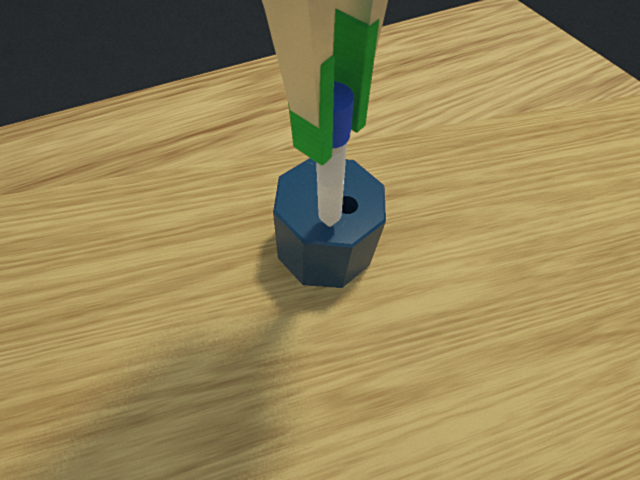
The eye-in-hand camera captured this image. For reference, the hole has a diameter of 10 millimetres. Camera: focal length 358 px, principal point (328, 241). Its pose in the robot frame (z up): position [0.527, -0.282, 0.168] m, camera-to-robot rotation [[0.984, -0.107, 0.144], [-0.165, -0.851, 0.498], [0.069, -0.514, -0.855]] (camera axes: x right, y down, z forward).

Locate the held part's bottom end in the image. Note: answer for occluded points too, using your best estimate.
(329, 224)
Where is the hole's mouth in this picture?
(347, 204)
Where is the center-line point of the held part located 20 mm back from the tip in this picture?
(330, 197)
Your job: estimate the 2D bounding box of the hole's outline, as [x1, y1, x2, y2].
[335, 195, 358, 214]
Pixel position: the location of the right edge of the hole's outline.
(358, 206)
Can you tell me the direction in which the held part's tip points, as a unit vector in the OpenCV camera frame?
[0.00, 0.46, 0.89]
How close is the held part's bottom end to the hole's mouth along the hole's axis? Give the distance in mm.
0 mm
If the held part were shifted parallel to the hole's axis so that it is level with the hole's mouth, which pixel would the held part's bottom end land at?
(329, 224)
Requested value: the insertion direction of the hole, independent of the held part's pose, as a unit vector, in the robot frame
[0.00, 0.00, -1.00]
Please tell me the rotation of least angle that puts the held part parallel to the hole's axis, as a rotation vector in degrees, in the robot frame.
[-3, 4, 0]
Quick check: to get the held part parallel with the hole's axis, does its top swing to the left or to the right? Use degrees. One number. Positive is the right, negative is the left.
3.1
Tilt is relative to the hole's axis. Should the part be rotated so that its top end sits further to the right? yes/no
yes
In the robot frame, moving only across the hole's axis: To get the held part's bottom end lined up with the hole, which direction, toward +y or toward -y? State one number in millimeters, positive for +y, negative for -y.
9
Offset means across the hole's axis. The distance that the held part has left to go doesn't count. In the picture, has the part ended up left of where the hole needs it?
Yes
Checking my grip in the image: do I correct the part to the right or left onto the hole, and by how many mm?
Right, 6 mm
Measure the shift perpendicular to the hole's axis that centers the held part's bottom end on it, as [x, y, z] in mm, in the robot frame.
[9.3, 9.3, 0.0]
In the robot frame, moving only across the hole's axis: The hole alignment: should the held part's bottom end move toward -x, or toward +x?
+x
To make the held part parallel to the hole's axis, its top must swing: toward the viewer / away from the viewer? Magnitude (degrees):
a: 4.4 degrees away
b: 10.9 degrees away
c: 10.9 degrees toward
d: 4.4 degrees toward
a
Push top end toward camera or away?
away
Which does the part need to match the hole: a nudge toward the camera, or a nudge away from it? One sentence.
It needs a nudge away from the camera.
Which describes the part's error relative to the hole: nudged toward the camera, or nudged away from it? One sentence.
It's nudged toward the camera.
